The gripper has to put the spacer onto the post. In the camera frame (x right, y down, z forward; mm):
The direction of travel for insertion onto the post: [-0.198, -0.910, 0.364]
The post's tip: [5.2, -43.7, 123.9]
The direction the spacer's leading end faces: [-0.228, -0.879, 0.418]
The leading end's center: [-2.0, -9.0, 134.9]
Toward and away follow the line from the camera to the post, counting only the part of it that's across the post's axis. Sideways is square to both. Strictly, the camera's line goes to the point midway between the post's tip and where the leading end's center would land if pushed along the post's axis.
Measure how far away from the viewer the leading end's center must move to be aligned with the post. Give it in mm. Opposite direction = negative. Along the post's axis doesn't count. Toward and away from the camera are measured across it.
-21.1
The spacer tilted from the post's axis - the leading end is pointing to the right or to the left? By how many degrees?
left, 2 degrees
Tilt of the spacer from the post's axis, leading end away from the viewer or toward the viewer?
away
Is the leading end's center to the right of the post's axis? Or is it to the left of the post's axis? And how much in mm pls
left, 15.8 mm
